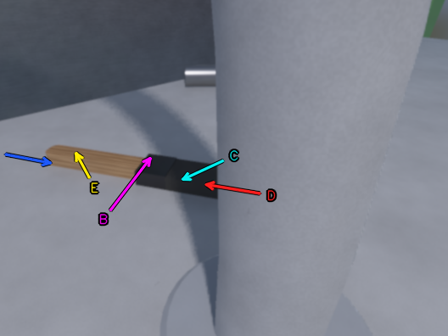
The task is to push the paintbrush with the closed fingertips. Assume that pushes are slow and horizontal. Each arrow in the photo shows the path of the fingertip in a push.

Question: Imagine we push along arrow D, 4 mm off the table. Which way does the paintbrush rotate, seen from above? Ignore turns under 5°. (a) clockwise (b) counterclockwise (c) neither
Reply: c
